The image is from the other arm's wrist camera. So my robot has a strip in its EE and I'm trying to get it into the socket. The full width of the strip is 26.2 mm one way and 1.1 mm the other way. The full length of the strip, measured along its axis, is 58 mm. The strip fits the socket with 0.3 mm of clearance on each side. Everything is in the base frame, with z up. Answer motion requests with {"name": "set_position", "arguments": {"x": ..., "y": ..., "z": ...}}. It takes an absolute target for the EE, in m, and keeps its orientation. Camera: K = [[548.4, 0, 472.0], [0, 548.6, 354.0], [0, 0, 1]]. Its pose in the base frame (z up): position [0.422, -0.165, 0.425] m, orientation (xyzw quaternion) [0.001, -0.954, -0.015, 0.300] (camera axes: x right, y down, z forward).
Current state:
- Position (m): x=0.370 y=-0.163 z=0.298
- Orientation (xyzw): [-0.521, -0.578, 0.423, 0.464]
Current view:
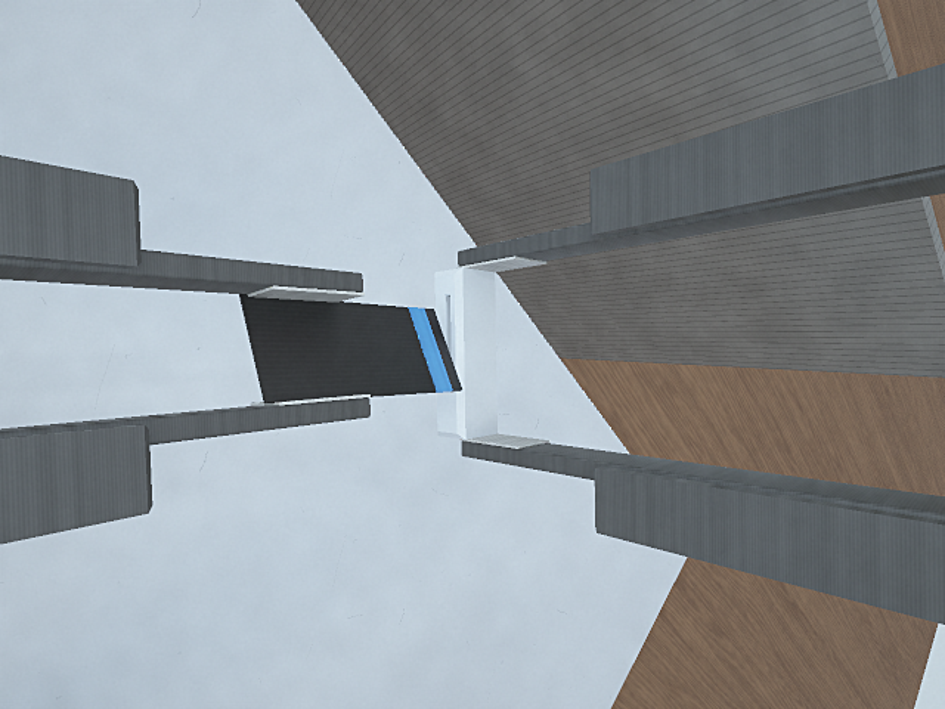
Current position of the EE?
x=0.370 y=-0.163 z=0.298

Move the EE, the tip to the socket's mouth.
{"name": "set_position", "arguments": {"x": 0.369, "y": -0.165, "z": 0.297}}

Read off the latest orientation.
[-0.521, -0.578, 0.423, 0.464]

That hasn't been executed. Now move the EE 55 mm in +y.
{"name": "set_position", "arguments": {"x": 0.370, "y": -0.108, "z": 0.298}}
